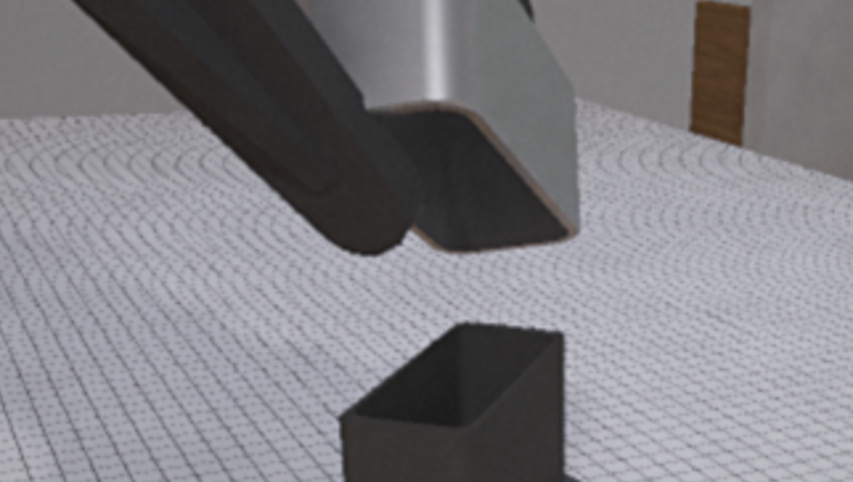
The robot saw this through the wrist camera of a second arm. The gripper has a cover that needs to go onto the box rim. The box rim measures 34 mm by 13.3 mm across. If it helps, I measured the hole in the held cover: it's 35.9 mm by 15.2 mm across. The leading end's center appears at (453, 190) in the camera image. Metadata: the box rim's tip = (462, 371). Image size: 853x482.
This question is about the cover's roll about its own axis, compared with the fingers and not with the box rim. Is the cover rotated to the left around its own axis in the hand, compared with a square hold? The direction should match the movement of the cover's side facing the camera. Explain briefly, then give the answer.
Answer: Across its leading end, its midline runs from (371, 202) to (537, 179)
Square in the fingers, that would run from (383, 209) to (528, 171)
So it's rolled about 15° to the right
Answer: no

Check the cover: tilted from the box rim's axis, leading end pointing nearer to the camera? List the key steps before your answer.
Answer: If it were straight, the cover would be seen about 79° from end-on
It's seen about 111° from end-on
Its tail end leans 111 - 79 = 32° further from the camera, so its leading end points nearer to the camera
Answer: yes

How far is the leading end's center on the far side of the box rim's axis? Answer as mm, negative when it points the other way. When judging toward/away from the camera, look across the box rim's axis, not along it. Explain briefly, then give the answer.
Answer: Leading end at (453, 190), box rim at (462, 371)
Gap along the axis ≈ 17.1 mm
Pushed straight on, it lands at (458, 353)
Its miss has a component of 18.2 px further from the camera
Scale that way ≈ 3.09 px/mm
Offset = 18.2 / 3.09 = 5.9 mm
Answer: 5.9

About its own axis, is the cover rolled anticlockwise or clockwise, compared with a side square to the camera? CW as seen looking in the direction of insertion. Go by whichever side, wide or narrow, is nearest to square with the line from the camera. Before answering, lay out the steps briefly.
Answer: Across its leading end, its midline runs from (371, 202) to (537, 179)
Square to the camera, that would run from (362, 190) to (542, 191)
So it's rolled about 21° clockwise
Answer: clockwise

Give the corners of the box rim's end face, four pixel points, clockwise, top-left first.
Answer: (330, 421), (459, 319), (570, 331), (467, 438)

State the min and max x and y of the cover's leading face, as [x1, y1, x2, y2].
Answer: [275, 96, 590, 259]

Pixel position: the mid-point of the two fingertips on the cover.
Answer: (458, 141)

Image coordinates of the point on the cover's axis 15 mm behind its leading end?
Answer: (448, 49)

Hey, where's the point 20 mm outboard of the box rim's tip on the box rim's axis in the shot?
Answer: (457, 173)

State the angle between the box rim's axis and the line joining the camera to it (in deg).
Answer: 71°

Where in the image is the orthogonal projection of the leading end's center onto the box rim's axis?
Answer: (458, 203)

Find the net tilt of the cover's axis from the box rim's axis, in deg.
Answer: 33°
